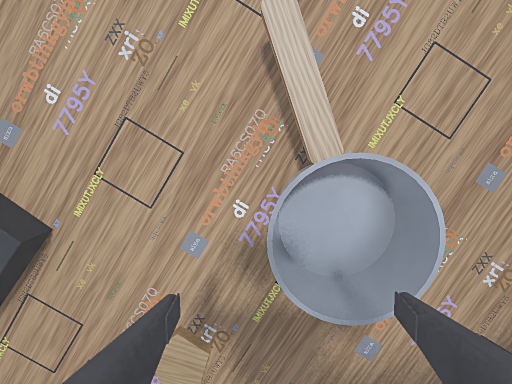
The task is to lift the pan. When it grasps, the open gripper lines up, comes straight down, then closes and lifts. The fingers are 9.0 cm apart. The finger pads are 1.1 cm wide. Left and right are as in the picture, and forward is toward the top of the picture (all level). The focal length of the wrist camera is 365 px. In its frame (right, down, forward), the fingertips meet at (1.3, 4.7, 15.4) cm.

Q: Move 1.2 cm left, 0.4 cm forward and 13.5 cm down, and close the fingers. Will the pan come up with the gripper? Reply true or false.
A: true

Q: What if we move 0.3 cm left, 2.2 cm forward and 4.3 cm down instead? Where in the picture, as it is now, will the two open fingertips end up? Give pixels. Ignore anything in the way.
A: (190, 229) and (360, 227)

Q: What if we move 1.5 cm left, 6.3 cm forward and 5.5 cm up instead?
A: (64, 163) and (428, 157)

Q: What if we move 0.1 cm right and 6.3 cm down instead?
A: (205, 256) and (356, 255)

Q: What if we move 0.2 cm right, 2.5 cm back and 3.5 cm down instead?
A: (199, 320) and (371, 318)
